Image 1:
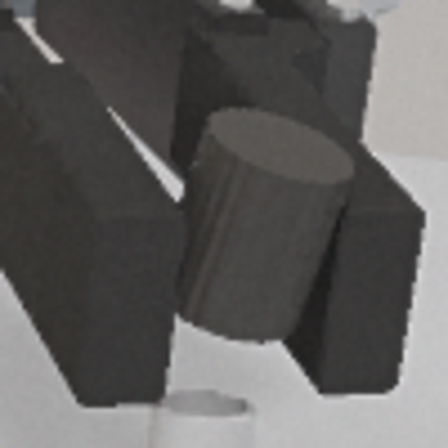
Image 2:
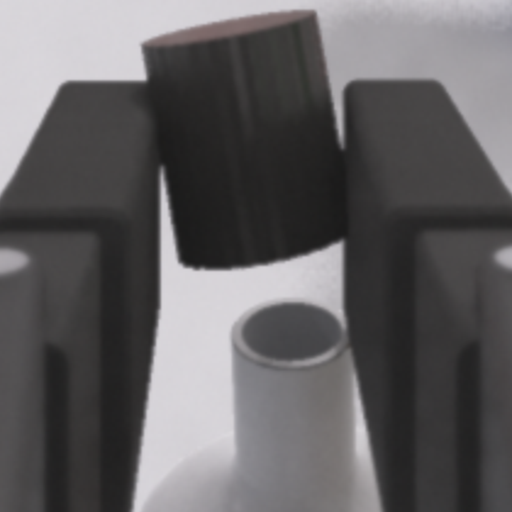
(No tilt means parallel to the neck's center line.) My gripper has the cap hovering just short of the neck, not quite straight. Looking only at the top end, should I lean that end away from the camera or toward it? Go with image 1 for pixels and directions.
Away from the camera.

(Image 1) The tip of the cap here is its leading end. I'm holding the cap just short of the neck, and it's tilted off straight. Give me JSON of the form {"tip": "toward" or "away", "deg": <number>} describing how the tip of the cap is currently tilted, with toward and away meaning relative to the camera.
{"tip": "away", "deg": 13.6}

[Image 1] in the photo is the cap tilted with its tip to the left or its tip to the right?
left

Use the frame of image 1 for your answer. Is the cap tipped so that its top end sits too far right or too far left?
right

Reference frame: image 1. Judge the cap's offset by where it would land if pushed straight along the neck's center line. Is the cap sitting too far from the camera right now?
Yes

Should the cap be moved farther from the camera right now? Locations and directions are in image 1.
No

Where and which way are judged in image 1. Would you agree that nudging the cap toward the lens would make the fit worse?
No

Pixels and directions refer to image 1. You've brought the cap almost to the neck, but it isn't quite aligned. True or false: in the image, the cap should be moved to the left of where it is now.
True

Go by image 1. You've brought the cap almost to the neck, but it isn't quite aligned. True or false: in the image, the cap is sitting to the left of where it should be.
False

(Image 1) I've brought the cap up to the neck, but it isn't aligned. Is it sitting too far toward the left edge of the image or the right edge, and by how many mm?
The right edge, 1.1 mm
